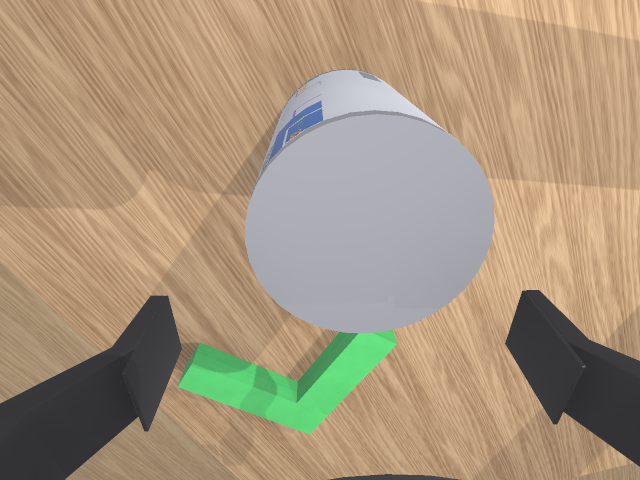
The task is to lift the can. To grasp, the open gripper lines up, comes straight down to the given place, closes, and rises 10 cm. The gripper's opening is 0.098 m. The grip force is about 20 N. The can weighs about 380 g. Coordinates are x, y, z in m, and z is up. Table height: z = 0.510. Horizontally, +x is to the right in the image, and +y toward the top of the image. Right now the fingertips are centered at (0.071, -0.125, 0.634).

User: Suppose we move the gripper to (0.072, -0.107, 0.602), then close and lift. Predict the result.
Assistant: It's held firmly, and lifts cleanly.

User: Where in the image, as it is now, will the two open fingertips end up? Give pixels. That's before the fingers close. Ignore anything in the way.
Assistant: (200, 218) and (486, 214)

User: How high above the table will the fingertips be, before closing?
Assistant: 0.092 m

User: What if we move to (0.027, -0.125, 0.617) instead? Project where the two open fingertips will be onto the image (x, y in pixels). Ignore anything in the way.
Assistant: (60, 287) and (358, 282)

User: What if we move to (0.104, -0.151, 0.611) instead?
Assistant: (297, 334) and (554, 330)

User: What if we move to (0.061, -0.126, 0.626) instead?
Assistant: (153, 307) and (468, 302)

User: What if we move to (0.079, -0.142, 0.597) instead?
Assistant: (233, 290) and (478, 287)

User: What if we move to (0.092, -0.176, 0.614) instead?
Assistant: (268, 384) and (509, 380)

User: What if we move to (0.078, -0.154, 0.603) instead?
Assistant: (233, 323) and (476, 319)

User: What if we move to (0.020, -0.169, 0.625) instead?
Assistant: (67, 397) and (333, 393)

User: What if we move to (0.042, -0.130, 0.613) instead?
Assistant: (113, 295) and (397, 291)
